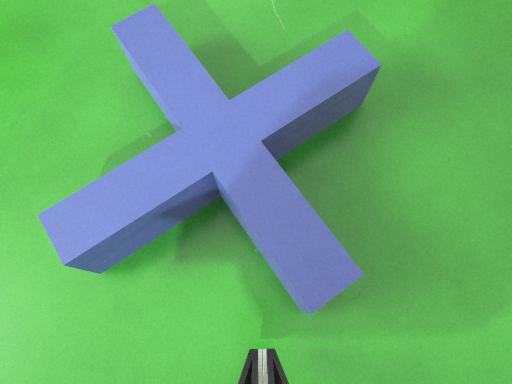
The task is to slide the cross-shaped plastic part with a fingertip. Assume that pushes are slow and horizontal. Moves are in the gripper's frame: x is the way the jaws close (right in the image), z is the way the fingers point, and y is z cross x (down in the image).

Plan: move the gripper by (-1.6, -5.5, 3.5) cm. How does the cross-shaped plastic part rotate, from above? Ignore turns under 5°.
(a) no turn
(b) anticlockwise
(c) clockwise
a
